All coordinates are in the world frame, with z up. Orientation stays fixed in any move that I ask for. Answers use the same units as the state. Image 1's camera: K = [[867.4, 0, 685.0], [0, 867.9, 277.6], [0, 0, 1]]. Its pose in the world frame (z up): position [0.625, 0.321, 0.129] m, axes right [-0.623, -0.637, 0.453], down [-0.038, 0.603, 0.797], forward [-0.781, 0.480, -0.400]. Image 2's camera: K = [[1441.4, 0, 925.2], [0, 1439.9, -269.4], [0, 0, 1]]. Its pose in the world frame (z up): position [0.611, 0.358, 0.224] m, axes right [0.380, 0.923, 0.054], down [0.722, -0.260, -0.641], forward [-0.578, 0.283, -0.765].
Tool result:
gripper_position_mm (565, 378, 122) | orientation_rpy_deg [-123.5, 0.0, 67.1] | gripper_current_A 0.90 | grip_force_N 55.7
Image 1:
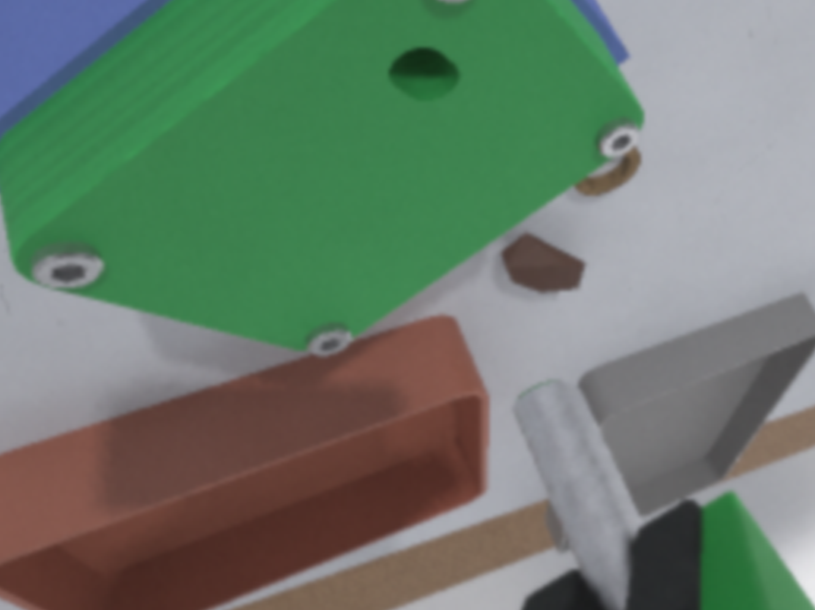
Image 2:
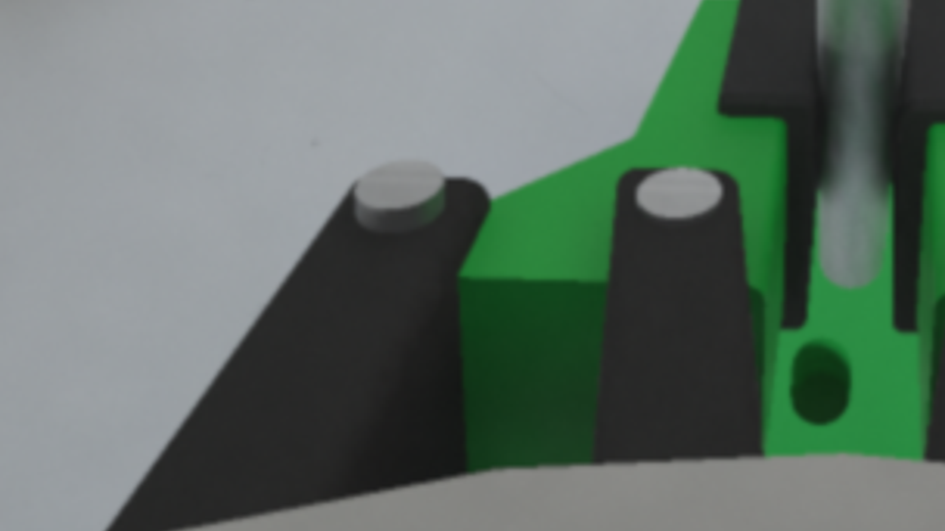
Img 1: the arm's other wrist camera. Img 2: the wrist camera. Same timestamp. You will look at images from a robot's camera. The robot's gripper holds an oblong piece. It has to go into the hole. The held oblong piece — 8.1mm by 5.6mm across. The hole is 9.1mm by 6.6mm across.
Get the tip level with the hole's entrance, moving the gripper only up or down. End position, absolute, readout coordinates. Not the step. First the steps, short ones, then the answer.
Now at (565, 378, 122)
Move by (0, 0, -41)
x: 565 + 0 = 565
y: 378 + 0 = 378
z: 122 - 41 = 81
=> (565, 378, 81)
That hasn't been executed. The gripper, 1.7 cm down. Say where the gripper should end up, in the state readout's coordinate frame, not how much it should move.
(565, 378, 105)
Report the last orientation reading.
[-123.5, 0.0, 67.1]
